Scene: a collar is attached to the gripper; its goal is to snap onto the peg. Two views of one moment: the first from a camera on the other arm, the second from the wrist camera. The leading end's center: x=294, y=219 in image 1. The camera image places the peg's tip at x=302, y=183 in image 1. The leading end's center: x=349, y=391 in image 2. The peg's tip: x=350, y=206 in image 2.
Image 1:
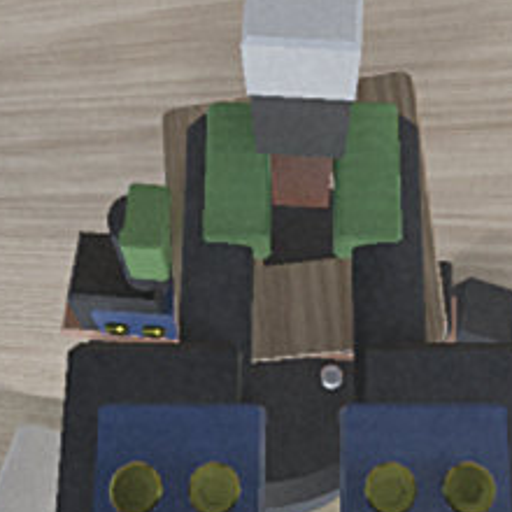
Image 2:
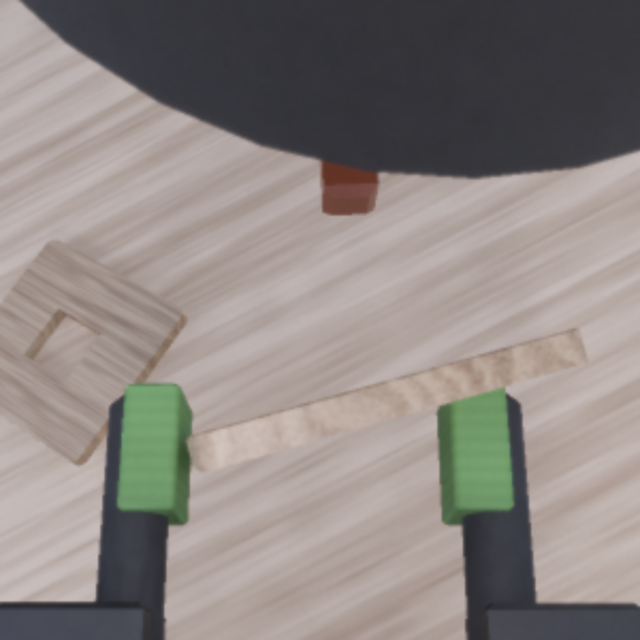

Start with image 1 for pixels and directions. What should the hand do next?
Swing the collar's tail end 14° left and 12° towards the camera, pivoting on its leading end. Twist it 8° counterclockwise, as seen from its tail end. Shift the collar 3 mm towards the camera. Then push it straight on.

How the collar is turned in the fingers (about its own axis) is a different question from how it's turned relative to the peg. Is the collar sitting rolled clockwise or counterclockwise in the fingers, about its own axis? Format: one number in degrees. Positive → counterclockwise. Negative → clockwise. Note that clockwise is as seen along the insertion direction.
-11
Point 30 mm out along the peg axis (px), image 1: x=301, y=241
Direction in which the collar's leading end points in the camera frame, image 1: [-0.23, -0.15, -0.96]
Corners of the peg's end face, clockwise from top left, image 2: x=332, y=198, x=369, y=197, x=366, y=214, x=331, y=215
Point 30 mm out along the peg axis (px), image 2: x=362, y=413
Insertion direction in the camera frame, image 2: [-0.04, -0.98, 0.18]
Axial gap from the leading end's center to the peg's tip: 26 mm
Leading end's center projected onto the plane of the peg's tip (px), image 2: x=339, y=216
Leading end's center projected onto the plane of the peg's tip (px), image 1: x=293, y=165

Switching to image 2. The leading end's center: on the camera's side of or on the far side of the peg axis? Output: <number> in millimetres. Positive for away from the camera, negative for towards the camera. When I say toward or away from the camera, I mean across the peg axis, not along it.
+3

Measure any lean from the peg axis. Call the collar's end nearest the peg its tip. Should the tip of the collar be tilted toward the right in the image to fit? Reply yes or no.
yes

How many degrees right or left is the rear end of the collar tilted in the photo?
12° right.
